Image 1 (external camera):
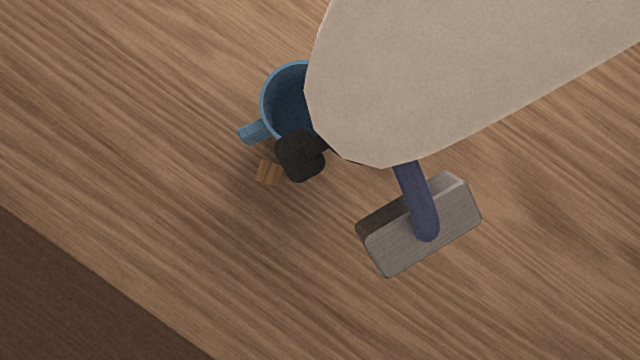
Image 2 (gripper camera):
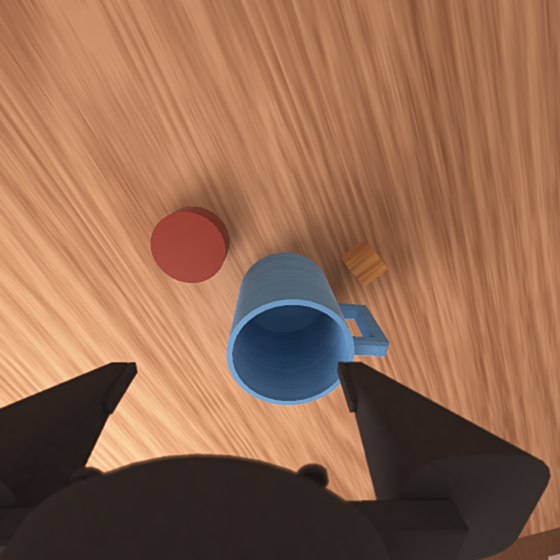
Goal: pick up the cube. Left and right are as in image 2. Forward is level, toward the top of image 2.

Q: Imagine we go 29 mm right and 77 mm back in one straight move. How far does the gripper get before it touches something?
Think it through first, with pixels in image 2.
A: Path of the gripper's tip: [238, 366] to [315, 506]
Height above the table: 160 mm to 160 mm
Nothing is in the way.
Answer: All the way
